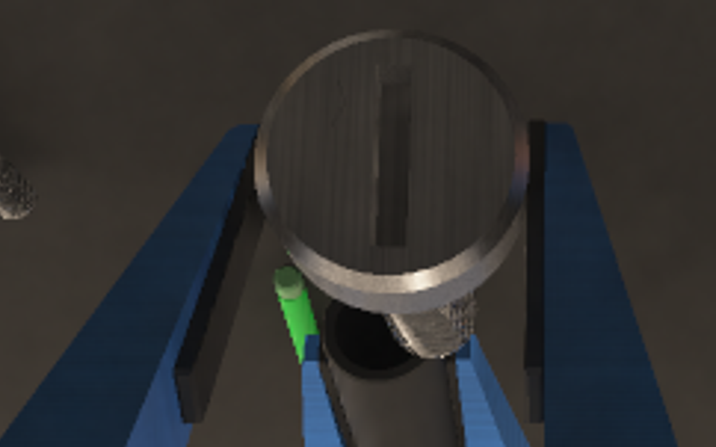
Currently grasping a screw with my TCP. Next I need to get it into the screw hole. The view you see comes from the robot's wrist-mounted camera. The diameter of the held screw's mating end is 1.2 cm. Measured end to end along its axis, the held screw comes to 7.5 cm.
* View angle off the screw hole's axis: 27°
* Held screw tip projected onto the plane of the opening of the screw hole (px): (434, 326)
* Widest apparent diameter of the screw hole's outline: 94 px
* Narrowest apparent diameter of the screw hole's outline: 83 px
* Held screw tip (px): (433, 315)
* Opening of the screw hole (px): (381, 326)
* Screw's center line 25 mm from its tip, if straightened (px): (417, 221)
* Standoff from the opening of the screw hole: 3 mm
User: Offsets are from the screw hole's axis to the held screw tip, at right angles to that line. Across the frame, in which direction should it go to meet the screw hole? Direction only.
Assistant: left
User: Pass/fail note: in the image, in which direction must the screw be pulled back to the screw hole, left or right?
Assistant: Left
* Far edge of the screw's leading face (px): (423, 274)
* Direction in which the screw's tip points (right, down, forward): [-0.02, 0.29, 0.96]
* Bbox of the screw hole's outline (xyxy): [334, 285, 427, 369]
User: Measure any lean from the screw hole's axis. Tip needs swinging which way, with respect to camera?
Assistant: Toward the camera.
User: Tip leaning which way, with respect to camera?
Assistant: Away from the camera.
